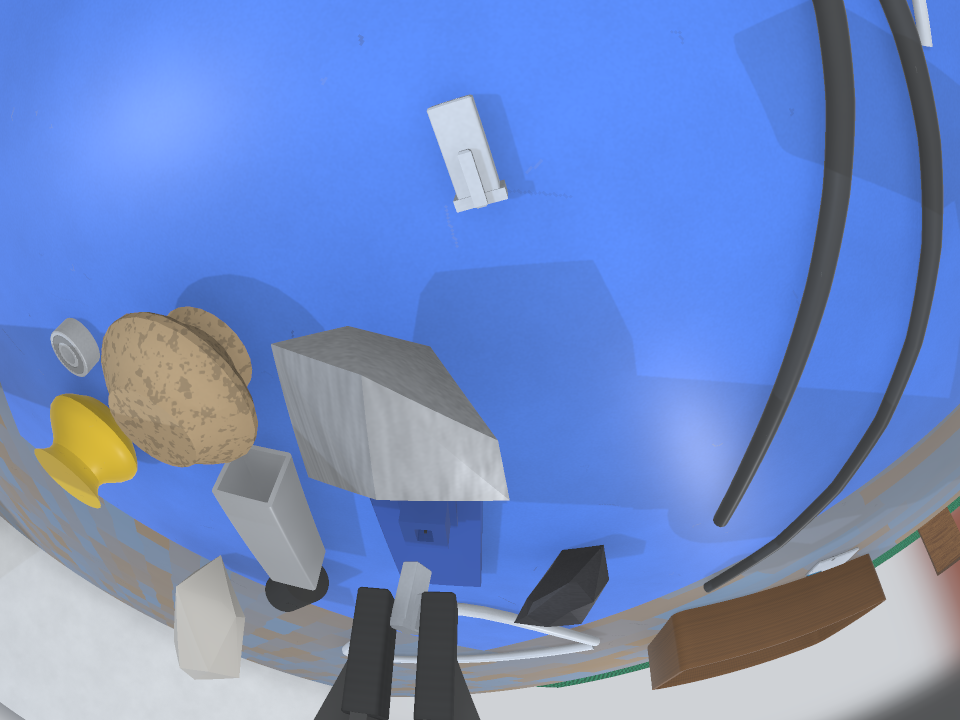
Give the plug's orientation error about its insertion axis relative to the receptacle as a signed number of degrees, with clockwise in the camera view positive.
-27°
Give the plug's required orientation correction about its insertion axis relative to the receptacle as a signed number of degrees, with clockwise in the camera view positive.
27°
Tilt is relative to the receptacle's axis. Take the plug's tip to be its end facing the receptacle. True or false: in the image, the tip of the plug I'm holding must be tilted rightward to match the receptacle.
False
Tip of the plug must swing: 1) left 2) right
1
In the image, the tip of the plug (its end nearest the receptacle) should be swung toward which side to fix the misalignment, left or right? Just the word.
left
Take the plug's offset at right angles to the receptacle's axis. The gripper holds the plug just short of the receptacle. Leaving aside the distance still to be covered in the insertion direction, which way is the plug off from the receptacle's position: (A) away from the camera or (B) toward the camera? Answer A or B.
B
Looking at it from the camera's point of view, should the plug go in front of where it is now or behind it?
behind
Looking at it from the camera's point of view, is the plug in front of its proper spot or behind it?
front
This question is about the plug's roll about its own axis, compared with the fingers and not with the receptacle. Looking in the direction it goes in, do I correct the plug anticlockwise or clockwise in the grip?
clockwise
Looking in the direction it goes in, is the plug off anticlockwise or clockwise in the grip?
anticlockwise
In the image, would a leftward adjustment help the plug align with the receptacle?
No
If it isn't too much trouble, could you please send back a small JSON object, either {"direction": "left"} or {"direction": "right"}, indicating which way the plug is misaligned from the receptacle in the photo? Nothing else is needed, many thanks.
{"direction": "left"}
